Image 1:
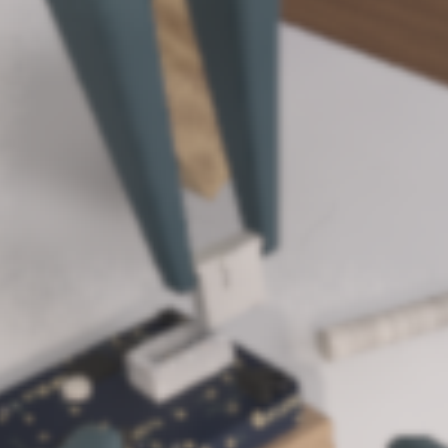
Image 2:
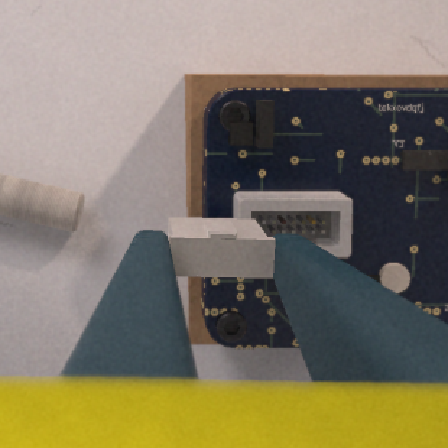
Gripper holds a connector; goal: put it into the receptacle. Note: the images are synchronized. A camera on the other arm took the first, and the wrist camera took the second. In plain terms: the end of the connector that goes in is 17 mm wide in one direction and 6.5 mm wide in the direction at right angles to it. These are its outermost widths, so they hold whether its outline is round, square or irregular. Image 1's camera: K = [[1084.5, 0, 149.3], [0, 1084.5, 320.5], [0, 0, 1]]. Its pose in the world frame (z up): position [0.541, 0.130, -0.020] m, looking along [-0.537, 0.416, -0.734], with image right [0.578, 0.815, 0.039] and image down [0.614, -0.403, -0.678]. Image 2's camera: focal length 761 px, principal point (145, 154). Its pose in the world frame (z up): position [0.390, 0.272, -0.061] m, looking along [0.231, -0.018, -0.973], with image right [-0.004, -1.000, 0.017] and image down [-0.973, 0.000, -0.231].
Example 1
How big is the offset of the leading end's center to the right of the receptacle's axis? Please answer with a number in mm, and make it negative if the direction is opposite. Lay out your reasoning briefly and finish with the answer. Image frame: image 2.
Leading end at (210, 233), receptacle at (295, 228)
Gap along the axis ≈ 1.0 mm
Pushed straight in, it lands at (210, 232)
Its miss has a component of 85.1 px to the left
Scale that way ≈ 5.01 px/mm
Offset = 85.1 / 5.01 = 17.0 mm
=> -17.0
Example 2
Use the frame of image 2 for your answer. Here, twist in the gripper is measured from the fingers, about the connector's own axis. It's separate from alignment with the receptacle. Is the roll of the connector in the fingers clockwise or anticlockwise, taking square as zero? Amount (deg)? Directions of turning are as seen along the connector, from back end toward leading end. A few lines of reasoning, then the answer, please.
Across its leading end, its midline runs from (167, 232) to (253, 234)
Square in the fingers, that would run from (167, 232) to (253, 234)
So it's rolled about 0°
=> 0 degrees
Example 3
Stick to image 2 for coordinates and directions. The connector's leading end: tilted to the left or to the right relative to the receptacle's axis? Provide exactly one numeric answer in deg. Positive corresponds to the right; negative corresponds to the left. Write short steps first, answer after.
Leading end at (210, 233)
10 mm back along its center line: (217, 247)
If it were straight, that would be at (216, 245)
The difference has a component of 0.7 px to the right
At about 5.41 px/mm, that's 0.7 / 5.41 = 0.1 mm
Its back end leans asin(0.1 / 10) = 1° that way, so its leading end points to the left
=> -1
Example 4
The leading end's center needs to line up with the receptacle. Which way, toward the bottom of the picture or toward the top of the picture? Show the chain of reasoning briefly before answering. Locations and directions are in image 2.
Leading end at (210, 233), receptacle at (295, 228)
Gap along the axis ≈ 1.0 mm
Pushed straight in, it lands at (210, 232)
Its miss has a component of 3.5 px toward the bottom of the picture
Scale that way ≈ 4.93 px/mm
Offset = 3.5 / 4.93 = 0.7 mm
=> Up
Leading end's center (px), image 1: (231, 310)
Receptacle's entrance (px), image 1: (177, 343)
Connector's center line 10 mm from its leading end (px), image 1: (225, 274)
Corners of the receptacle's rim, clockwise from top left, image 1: (138, 353), (198, 323), (216, 333), (155, 365)
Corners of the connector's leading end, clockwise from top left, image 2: (168, 216), (254, 218), (252, 250), (167, 248)
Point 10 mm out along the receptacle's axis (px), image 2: (306, 240)
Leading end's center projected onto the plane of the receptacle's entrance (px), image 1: (232, 313)
